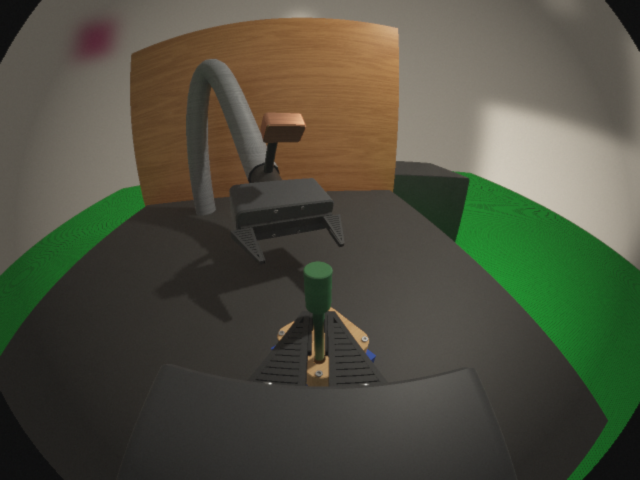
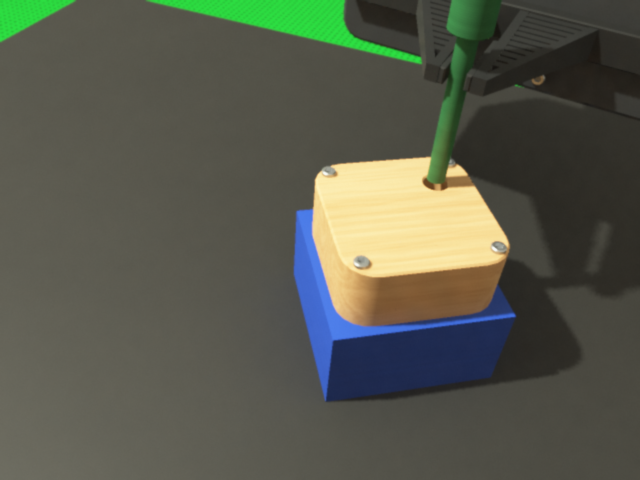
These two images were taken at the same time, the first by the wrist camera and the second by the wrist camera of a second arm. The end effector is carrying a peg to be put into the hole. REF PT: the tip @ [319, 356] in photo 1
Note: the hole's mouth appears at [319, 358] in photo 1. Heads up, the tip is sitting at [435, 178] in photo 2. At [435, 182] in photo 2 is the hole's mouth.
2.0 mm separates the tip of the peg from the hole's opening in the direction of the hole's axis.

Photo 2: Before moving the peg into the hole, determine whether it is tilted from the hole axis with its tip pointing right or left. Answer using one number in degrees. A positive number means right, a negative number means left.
0

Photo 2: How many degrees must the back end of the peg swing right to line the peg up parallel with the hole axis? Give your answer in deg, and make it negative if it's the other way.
0

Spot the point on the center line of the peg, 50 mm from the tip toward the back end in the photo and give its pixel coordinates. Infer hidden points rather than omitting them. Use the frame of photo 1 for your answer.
[318, 308]

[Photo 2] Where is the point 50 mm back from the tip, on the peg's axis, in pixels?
[467, 38]

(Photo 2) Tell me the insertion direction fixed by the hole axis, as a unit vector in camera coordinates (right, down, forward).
[-0.06, 0.73, 0.68]

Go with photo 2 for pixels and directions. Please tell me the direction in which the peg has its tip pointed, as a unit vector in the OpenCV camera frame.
[-0.06, 0.74, 0.67]

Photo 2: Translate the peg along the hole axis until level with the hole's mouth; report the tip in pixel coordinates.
[434, 182]

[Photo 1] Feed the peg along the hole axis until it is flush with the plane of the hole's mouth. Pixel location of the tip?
[319, 358]
